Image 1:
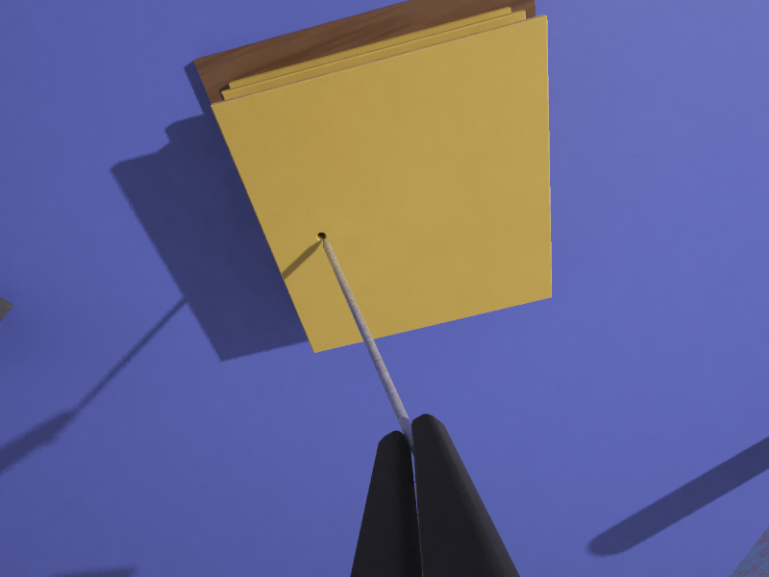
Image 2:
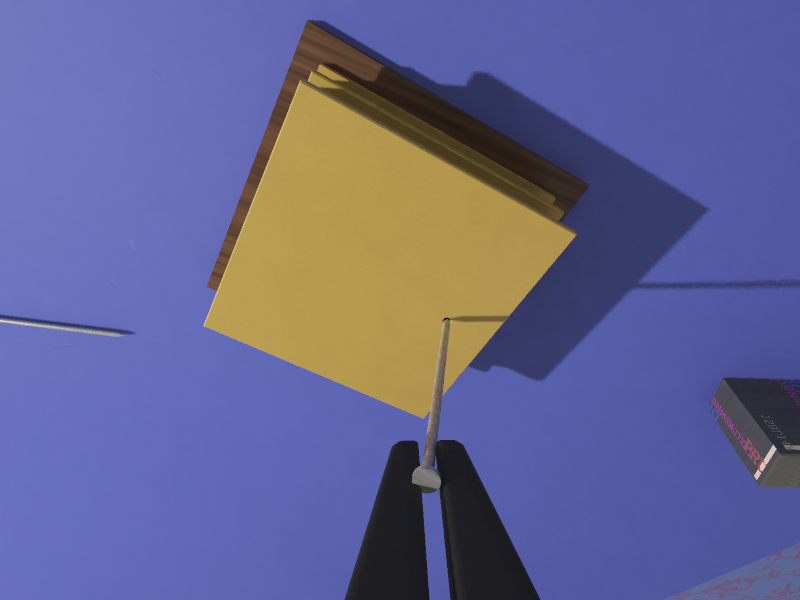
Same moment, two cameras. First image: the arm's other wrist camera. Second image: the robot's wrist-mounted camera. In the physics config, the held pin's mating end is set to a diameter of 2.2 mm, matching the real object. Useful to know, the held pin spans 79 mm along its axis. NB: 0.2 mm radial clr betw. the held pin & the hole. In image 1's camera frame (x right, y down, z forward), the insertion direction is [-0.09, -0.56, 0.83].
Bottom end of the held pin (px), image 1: [323, 238]
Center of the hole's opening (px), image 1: [321, 236]
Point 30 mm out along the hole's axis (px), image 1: [320, 294]
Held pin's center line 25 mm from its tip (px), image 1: [347, 292]
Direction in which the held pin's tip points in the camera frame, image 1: [-0.33, -0.63, 0.70]
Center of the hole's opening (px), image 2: [447, 321]
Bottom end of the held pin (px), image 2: [447, 319]
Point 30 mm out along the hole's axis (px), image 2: [451, 386]
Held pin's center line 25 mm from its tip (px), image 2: [443, 351]
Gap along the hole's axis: 0.2 mm
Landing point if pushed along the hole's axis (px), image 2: [447, 319]
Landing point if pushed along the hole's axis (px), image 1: [323, 238]

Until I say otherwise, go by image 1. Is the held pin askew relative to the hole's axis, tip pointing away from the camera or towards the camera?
Towards

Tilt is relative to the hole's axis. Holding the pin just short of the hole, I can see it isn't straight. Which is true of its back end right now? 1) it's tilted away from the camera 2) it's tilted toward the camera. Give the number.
1

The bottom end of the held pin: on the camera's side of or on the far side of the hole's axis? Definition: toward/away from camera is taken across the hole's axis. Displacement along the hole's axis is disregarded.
Far side

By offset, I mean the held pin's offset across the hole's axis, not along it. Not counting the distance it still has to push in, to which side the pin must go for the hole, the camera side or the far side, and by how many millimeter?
To the camera side, 0.6 mm.

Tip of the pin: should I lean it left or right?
Right.

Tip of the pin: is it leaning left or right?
Left.

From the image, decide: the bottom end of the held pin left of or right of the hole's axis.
Right

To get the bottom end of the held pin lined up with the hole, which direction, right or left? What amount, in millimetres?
0.6 mm left

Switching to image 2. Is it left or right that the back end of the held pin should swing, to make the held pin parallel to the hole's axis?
Right

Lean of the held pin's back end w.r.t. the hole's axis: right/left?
Left
